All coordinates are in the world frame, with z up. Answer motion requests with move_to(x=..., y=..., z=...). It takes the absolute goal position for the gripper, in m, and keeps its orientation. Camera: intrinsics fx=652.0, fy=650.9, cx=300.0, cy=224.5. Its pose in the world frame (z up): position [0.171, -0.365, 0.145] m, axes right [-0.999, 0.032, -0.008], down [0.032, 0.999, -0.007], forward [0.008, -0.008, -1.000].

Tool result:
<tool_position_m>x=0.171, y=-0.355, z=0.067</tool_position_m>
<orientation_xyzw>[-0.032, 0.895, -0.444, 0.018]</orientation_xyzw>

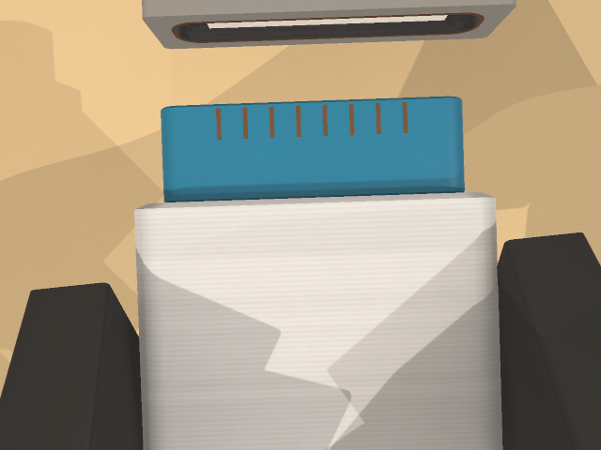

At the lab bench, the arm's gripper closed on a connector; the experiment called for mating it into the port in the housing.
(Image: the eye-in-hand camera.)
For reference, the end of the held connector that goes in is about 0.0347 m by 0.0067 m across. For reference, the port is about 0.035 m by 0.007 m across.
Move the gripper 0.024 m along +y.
move_to(x=0.171, y=-0.331, z=0.067)
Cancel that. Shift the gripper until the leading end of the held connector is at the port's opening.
move_to(x=0.169, y=-0.364, z=0.067)
